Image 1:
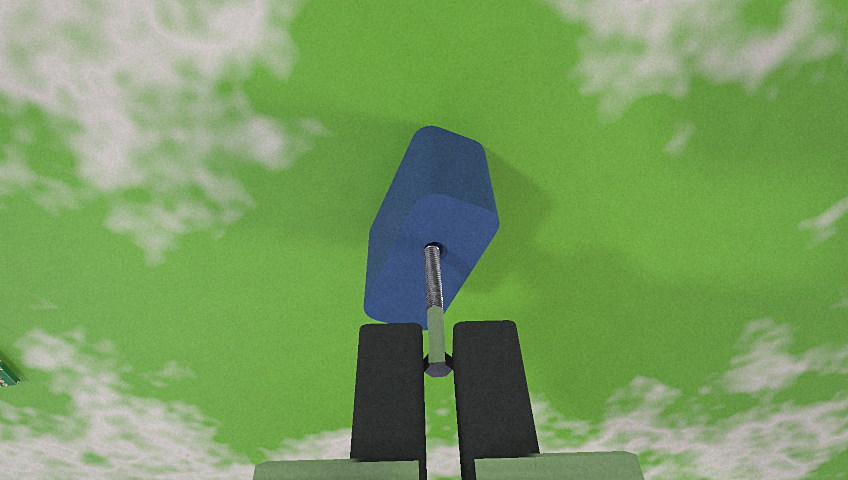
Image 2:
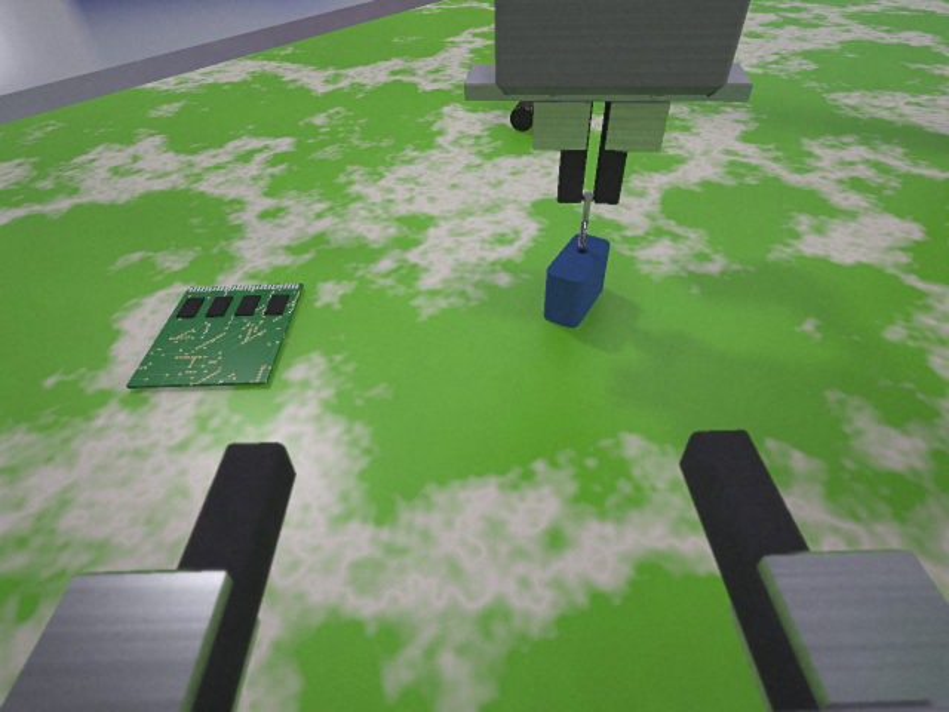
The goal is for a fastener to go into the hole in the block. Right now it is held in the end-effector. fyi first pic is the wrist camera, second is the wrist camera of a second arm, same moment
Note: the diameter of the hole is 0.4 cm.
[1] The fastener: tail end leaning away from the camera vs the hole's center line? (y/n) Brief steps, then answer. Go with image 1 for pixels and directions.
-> If it were straight, the fastener would be seen about 41° from end-on
It's seen about 49° from end-on
Its tail end leans 49 - 41 = 8° away from the camera, so its tip points toward the camera
Final answer: Yes
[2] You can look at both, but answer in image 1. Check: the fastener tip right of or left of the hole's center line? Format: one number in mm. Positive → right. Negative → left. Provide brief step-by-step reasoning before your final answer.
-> Tip at (431,250), hole at (434,251)
Gap along the axis ≈ 1.4 mm
Pushed straight in, it lands at (431,245)
Its miss has a component of 2.3 px left
Scale that way ≈ 5.01 px/mm
Offset = 2.3 / 5.01 = 0.5 mm
Final answer: -0.5
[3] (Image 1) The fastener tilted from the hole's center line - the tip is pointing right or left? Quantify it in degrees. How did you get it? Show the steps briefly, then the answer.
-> Tip at (431,250)
20 mm back along its center line: (436,336)
If it were straight, that would be at (436,327)
The difference has a component of 0.0 px right
At about 5.84 px/mm, that's 0.0 / 5.84 = 0.0 mm
Its tail end leans asin(0.0 / 20) = 0° that way
Final answer: 0°
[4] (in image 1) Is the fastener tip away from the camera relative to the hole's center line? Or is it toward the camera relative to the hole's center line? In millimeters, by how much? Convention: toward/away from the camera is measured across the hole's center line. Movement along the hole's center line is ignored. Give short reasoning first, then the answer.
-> Image 1: tip at (431,250), hole at (434,251)
Image 2: tip at (581,245), hole at (582,250)
Let g be the gap along the axis, d the offset away from image 1's camera, and s the offset to the right in image 1
s ≈ -0.5 mm
In image 1 it looks -0.3 mm out along the axis: 0.66 g + 0.75 d = -0.3
In image 2 it looks 2.0 mm out along the axis: 0.84 g - 0.54 d + 0.07 s = 2.0
Solving: g = 1.4 mm, d = -1.6 mm
Final answer: Toward, 1.6 mm
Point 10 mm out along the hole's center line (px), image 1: (436,287)
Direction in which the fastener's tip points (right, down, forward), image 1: [-0.03, -0.73, 0.68]
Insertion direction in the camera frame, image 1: [-0.02, -0.64, 0.77]
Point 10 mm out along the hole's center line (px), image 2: (584,230)
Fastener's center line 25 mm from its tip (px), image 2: (588,198)
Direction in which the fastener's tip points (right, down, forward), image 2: [0.05, 0.62, 0.78]
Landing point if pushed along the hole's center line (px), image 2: (581,248)
